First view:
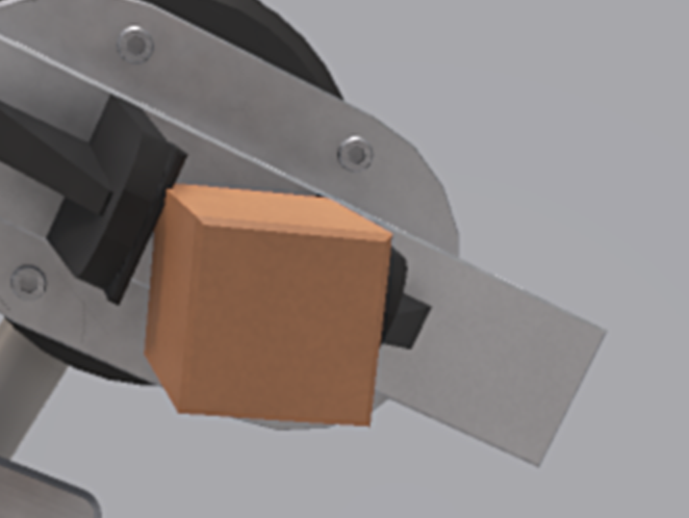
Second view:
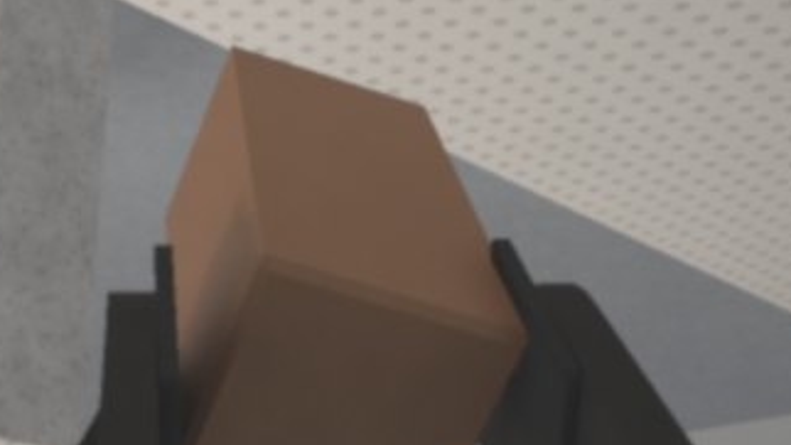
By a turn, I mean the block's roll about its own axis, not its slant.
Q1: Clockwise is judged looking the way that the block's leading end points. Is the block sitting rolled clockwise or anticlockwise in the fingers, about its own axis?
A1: clockwise
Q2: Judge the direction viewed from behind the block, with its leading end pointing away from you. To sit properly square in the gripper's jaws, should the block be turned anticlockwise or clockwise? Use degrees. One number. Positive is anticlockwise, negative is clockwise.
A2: 20
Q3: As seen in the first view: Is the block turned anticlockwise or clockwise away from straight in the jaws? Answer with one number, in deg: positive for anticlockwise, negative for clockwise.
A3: 20
